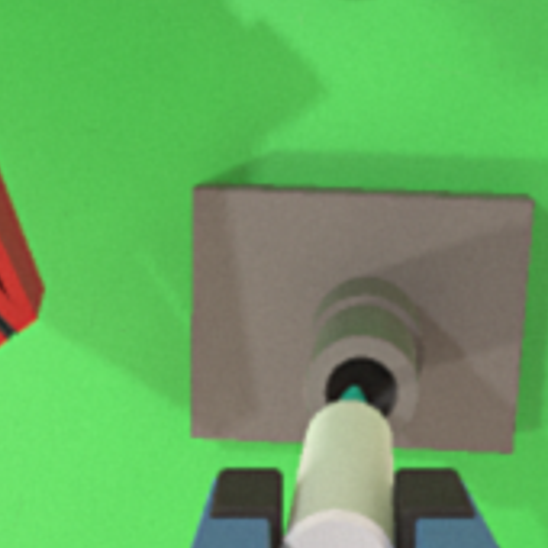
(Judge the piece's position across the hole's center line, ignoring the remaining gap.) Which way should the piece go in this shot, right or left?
It should go right.
